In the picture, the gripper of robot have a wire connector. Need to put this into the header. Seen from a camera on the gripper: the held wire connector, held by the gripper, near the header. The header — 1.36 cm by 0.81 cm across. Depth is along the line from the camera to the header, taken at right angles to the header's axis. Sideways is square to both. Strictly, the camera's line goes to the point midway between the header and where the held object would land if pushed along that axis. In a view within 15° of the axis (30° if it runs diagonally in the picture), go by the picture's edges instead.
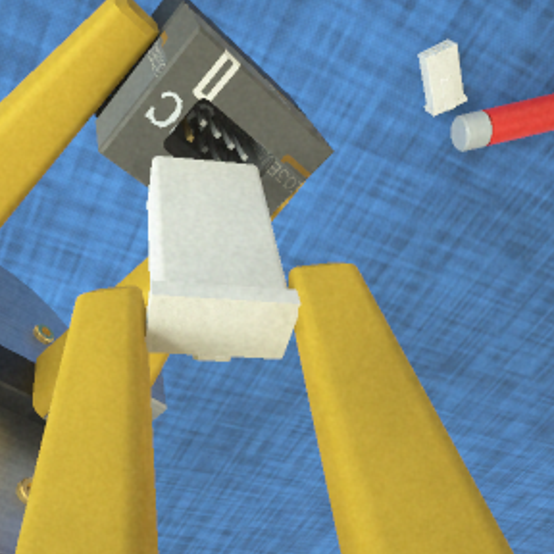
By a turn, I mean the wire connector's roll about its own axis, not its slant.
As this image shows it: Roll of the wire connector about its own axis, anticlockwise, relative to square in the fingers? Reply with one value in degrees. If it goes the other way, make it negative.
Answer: -14
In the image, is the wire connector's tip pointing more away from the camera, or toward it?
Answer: away
